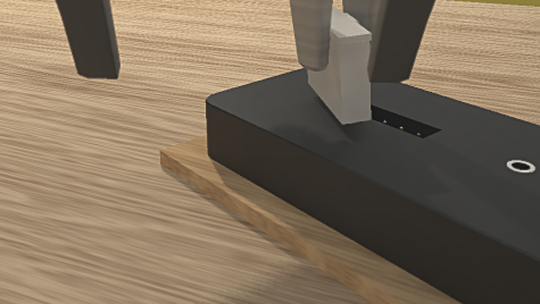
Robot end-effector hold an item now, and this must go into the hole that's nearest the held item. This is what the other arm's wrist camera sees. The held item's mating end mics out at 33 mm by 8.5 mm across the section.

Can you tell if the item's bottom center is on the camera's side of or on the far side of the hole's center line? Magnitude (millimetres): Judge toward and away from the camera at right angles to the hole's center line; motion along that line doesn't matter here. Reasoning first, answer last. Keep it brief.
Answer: Bottom at (337, 100), hole at (385, 116)
Gap along the axis ≈ 3.0 mm
Pushed straight in, it lands at (337, 110)
Its miss has a component of 4.1 px away from the camera
Scale that way ≈ 1.25 px/mm
Offset = 4.1 / 1.25 = 3.3 mm
Answer: far side, 3.3 mm
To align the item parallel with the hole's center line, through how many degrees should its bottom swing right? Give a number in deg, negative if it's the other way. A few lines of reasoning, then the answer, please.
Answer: Bottom at (337, 100)
20 mm back along its center line: (335, 38)
If it were straight, that would be at (339, 37)
The difference has a component of 3.8 px left
At about 3.42 px/mm, that's 3.8 / 3.42 = 1.1 mm
Its upper end leans asin(1.1 / 20) = 3° that way, so its bottom points right
Answer: -3
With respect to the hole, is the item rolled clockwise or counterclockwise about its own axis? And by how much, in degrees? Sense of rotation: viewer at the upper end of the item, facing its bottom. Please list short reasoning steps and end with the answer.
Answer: Across its bottom, its midline runs from (323, 103) to (350, 98)
Matched to the hole, that would run from (327, 105) to (346, 96)
So it's rolled about 28° clockwise
Answer: clockwise, 28°
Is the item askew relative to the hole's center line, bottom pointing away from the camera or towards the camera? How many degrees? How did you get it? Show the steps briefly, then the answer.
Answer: Bottom at (337, 100)
20 mm back along its center line: (335, 38)
If it were straight, that would be at (339, 37)
The difference has a component of 1.0 px towards the camera
At about 0.91 px/mm, that's 1.0 / 0.91 = 1.1 mm
Its upper end leans asin(1.1 / 20) = 3° that way, so its bottom points away from the camera
Answer: away, 3°
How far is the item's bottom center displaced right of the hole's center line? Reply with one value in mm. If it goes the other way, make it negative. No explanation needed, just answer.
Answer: -14.4
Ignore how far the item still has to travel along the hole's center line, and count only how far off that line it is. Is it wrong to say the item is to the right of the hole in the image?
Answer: Yes
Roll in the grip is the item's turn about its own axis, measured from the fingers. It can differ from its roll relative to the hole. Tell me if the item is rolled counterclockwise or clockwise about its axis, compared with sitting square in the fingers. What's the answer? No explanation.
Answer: clockwise
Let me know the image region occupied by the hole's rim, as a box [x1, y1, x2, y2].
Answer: [333, 98, 442, 138]
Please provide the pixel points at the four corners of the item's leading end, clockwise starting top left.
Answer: (308, 83), (333, 80), (371, 120), (342, 125)
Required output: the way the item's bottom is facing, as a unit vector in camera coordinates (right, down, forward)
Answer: [0.08, 0.94, 0.33]
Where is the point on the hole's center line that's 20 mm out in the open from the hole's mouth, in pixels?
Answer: (388, 52)
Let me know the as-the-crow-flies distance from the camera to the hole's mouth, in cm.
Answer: 19.3 cm
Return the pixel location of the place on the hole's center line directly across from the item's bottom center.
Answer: (385, 107)
